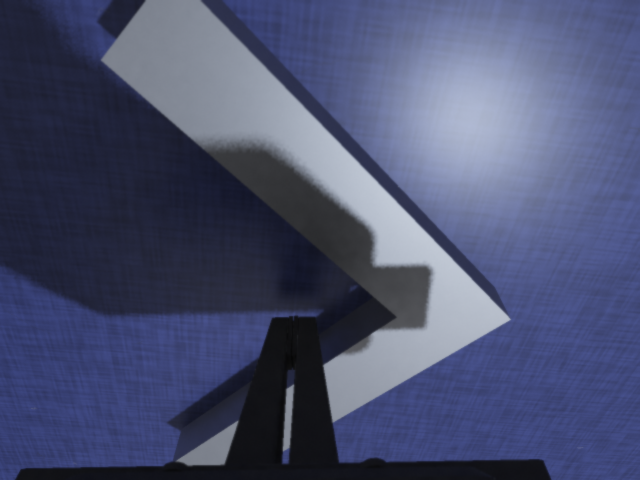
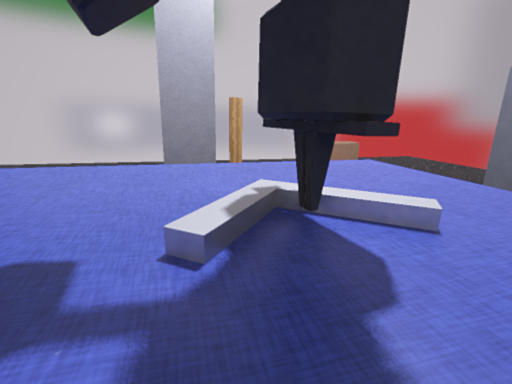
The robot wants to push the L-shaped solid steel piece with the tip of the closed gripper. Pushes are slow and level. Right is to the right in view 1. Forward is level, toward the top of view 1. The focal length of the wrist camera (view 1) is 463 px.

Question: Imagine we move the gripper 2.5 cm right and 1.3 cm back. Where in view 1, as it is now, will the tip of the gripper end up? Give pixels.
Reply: [378, 355]

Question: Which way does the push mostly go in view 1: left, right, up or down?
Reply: right

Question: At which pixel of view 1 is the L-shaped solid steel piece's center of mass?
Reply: [315, 308]

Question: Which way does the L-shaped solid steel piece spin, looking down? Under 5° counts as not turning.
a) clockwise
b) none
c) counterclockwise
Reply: c

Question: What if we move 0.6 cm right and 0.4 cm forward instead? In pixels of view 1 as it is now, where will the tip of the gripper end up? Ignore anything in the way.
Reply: [316, 311]
